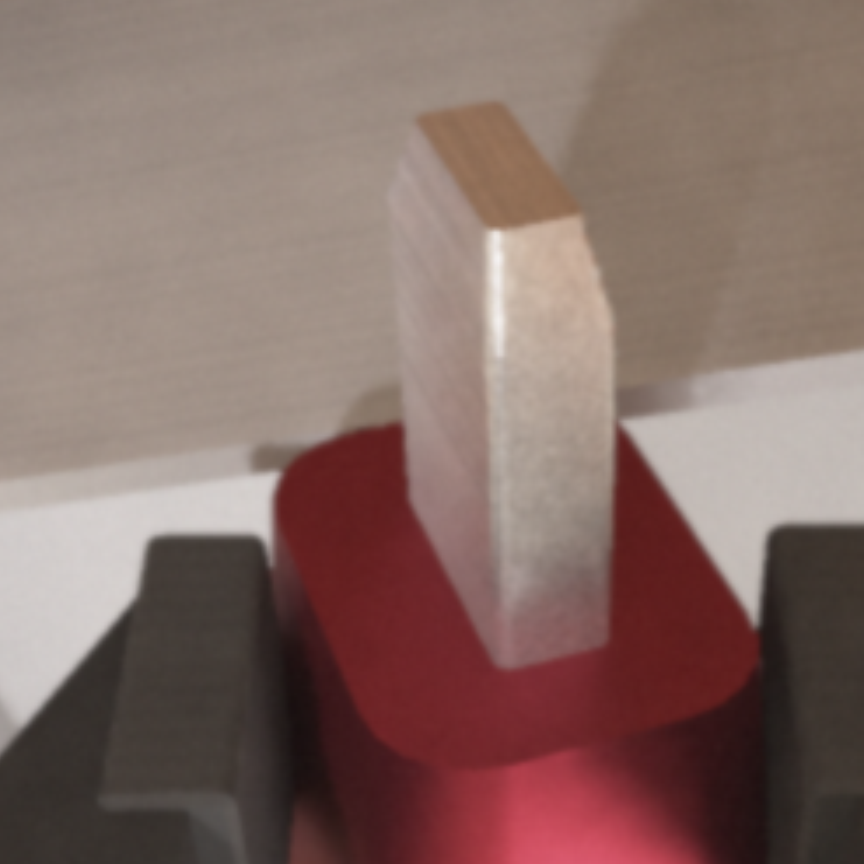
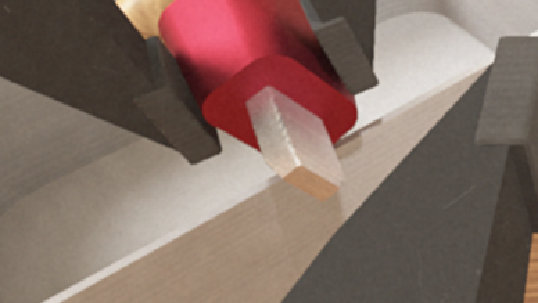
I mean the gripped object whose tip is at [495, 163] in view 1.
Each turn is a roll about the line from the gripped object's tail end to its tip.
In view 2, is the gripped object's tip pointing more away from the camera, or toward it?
Toward
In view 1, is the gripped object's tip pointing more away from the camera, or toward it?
Toward
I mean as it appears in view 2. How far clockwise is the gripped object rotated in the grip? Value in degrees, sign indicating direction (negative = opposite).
-19
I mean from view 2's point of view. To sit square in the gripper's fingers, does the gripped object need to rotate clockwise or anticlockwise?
Clockwise
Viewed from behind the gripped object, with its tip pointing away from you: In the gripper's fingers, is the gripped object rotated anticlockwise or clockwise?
Clockwise
